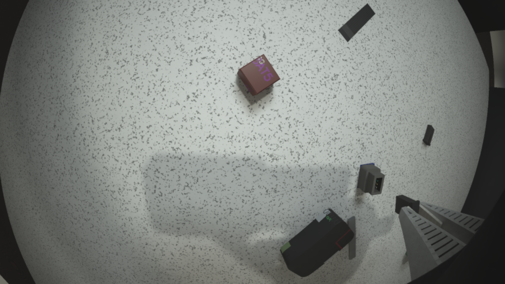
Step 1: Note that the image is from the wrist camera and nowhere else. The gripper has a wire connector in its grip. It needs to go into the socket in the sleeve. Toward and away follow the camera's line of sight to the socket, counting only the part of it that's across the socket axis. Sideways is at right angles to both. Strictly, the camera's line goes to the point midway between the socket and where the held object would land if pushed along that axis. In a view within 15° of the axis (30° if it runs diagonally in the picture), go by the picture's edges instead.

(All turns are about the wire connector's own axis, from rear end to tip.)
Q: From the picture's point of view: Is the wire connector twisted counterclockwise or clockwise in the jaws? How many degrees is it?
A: 4 degrees counterclockwise
